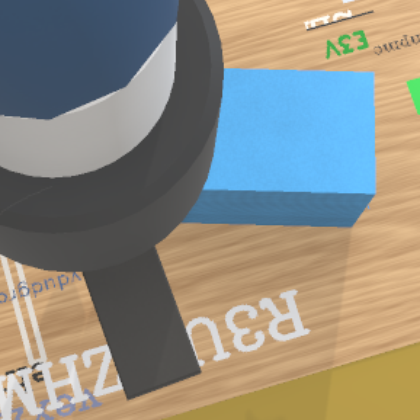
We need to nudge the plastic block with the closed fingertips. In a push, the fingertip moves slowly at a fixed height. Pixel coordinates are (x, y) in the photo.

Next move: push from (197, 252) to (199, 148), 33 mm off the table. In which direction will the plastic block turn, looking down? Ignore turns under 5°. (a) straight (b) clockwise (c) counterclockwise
b
